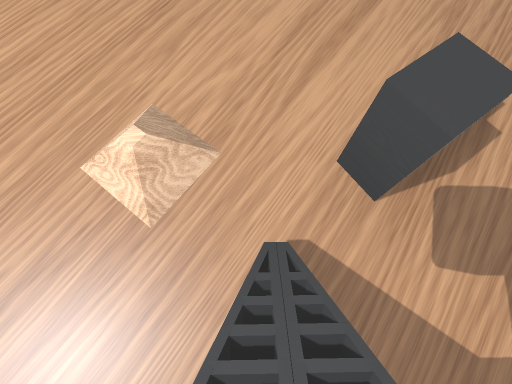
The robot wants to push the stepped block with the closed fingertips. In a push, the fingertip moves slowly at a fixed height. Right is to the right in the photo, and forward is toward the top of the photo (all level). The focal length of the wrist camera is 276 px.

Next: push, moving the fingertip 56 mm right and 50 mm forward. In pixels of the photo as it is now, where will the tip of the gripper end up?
(381, 155)

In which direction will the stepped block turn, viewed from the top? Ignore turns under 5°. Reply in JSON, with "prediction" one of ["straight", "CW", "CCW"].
{"prediction": "straight"}

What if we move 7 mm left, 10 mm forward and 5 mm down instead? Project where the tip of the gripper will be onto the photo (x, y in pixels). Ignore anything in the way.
(260, 233)

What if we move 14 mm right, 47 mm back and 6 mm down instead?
(311, 373)
